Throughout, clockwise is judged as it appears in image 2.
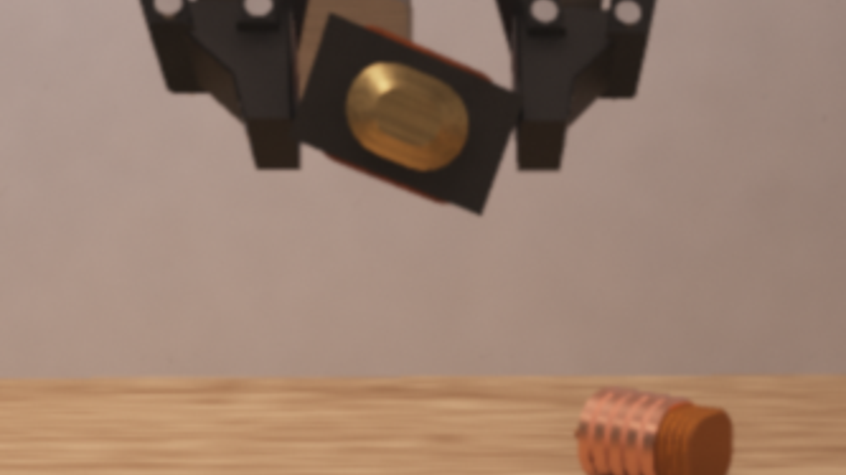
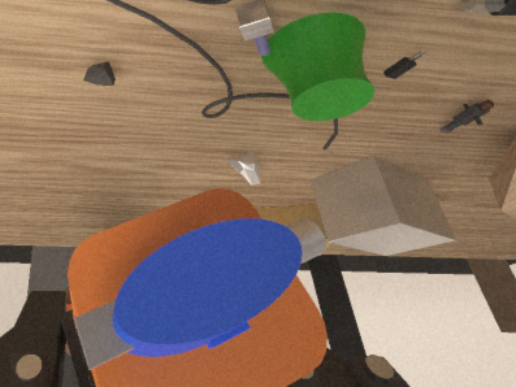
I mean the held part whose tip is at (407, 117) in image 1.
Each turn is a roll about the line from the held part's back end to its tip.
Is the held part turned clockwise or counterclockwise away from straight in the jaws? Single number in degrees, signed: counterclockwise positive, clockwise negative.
22

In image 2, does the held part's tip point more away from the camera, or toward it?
away

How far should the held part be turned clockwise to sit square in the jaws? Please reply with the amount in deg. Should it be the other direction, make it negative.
22
